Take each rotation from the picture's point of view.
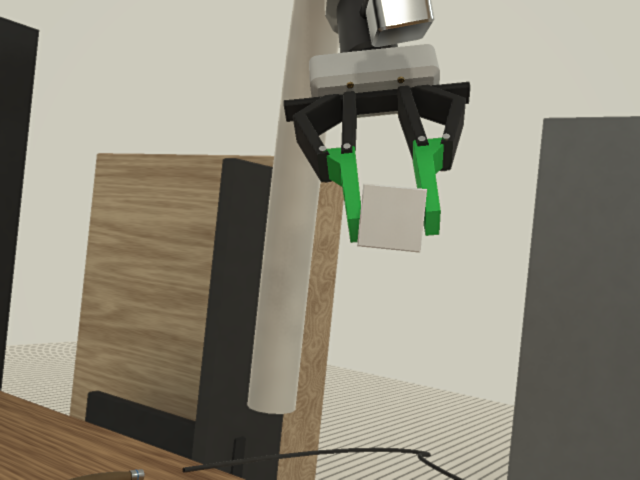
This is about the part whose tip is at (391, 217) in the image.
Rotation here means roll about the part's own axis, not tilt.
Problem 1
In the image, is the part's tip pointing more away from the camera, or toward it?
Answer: toward

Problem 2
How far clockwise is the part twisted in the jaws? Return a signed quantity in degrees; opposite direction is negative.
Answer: 11

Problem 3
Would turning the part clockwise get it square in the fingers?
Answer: no
